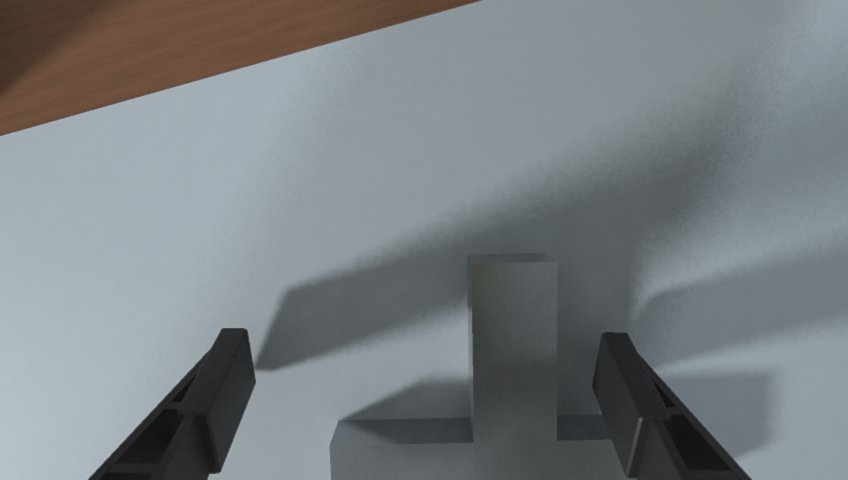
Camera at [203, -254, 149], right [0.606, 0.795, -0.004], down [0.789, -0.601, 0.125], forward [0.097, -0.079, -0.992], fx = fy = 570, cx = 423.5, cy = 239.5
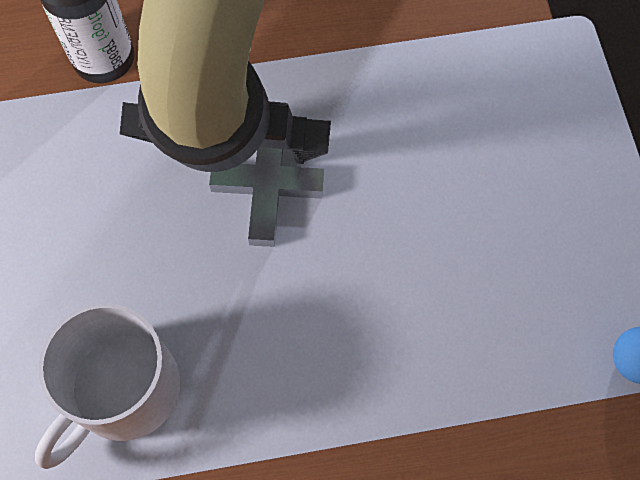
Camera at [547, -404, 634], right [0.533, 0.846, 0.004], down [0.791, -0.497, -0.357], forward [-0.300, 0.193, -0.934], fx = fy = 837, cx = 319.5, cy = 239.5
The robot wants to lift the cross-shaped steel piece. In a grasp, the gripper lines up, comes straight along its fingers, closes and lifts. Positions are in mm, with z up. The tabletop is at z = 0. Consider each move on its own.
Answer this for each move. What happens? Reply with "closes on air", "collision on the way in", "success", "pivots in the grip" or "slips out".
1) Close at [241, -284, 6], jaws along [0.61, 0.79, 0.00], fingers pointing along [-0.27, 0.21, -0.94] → success
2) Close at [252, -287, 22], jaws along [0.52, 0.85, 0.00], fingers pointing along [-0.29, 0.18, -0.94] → closes on air
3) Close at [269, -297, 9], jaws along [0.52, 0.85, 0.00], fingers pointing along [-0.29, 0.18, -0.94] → collision on the way in
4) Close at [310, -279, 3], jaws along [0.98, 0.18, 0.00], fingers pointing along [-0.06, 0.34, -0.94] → collision on the way in
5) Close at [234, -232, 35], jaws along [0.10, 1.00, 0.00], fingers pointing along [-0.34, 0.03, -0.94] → closes on air
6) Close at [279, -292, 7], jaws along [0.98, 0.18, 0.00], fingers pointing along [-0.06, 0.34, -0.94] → success
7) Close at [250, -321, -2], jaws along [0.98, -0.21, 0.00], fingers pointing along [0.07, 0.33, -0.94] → collision on the way in
